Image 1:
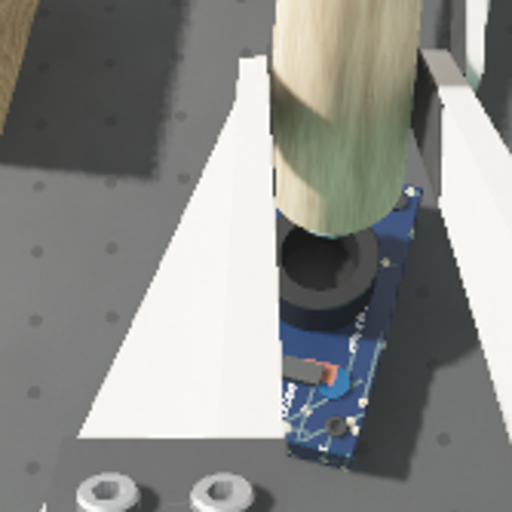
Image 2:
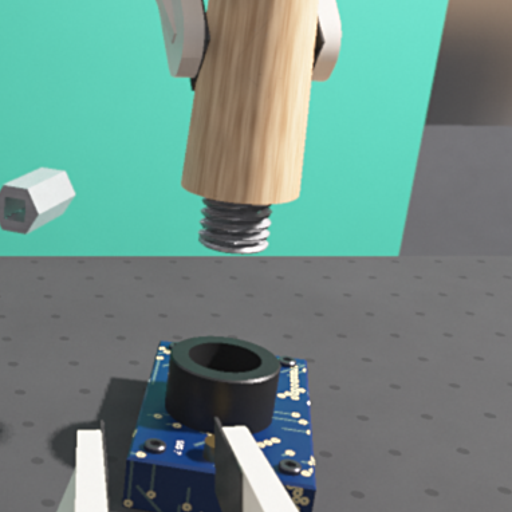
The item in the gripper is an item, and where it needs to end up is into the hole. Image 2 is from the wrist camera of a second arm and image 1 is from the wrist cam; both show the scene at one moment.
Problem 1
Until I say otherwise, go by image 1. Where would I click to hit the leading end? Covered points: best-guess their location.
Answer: [332, 203]
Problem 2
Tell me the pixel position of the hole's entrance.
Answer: [320, 254]
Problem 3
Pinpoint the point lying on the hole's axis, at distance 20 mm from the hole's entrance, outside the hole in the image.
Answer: [323, 213]
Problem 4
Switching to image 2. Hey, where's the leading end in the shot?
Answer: [232, 244]
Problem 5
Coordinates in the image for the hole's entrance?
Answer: [225, 357]
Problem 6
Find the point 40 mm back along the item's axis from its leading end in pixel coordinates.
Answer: [254, 66]
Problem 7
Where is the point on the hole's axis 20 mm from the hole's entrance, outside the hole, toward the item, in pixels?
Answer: [235, 278]
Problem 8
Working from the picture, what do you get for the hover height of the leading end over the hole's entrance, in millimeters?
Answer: 27.7 mm
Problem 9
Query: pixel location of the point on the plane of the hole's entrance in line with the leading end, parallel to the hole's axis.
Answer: [218, 354]
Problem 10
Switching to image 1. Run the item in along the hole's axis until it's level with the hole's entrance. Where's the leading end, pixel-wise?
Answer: [326, 261]
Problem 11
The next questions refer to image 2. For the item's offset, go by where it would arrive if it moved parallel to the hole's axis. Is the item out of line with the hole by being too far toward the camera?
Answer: No
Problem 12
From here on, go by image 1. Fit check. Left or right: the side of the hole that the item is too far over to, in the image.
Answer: Right
